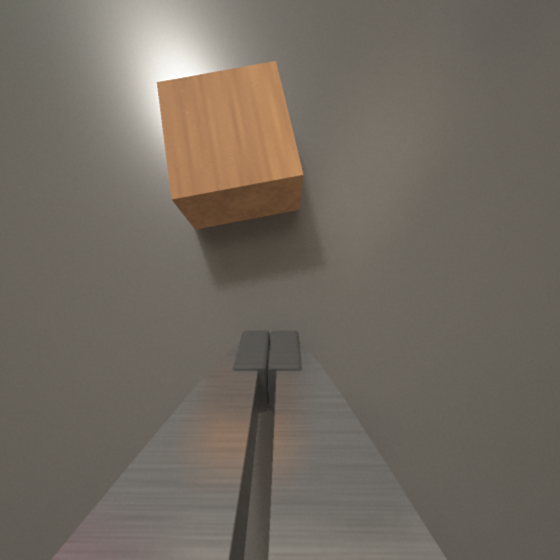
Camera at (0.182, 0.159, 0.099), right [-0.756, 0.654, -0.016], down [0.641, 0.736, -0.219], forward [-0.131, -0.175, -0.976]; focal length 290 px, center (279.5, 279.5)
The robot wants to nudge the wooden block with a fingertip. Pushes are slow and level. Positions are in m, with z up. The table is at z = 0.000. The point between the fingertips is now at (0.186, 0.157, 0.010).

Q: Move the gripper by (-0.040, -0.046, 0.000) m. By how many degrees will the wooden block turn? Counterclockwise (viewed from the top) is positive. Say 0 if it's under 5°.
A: 17
